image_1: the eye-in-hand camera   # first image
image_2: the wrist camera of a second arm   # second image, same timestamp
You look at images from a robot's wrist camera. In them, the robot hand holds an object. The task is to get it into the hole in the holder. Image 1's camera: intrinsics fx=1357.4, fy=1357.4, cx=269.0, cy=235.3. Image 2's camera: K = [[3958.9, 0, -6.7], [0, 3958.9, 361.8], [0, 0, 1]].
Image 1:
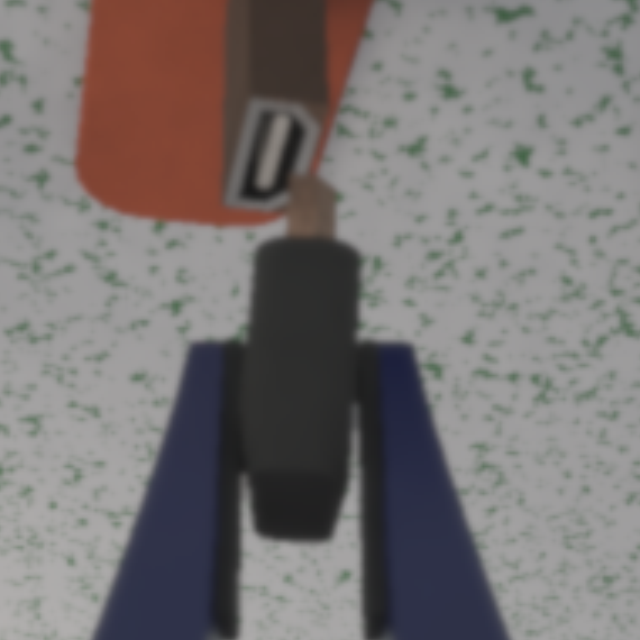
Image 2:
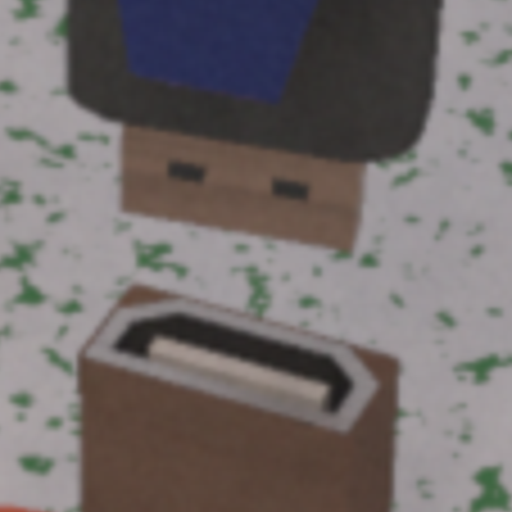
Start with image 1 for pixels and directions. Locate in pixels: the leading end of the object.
[313, 215]

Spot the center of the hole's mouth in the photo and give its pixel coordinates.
[273, 158]

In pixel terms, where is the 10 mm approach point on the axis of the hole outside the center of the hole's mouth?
[273, 237]

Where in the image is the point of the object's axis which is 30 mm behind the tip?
[293, 502]

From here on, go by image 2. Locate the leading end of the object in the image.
[243, 210]

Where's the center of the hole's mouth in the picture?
[238, 358]

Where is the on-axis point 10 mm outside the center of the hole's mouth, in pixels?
[241, 223]

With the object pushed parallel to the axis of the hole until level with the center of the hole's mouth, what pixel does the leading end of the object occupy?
[241, 316]

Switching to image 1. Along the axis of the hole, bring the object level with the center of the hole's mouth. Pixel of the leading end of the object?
[312, 153]

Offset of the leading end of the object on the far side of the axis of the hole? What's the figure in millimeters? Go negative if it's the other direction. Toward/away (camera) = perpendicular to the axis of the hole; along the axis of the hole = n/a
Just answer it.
-0.7

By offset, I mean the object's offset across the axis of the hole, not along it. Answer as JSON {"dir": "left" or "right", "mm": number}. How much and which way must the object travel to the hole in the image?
{"dir": "left", "mm": 4.0}

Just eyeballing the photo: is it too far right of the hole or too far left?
It's too far right.

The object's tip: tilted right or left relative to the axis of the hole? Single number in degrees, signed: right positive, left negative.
5

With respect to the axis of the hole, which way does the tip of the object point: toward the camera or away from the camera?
toward

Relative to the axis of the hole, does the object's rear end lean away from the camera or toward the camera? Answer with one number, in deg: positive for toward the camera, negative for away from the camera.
-2

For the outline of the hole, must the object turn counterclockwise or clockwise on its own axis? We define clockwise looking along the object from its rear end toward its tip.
clockwise

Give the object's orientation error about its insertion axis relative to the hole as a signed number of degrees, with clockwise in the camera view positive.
-11°
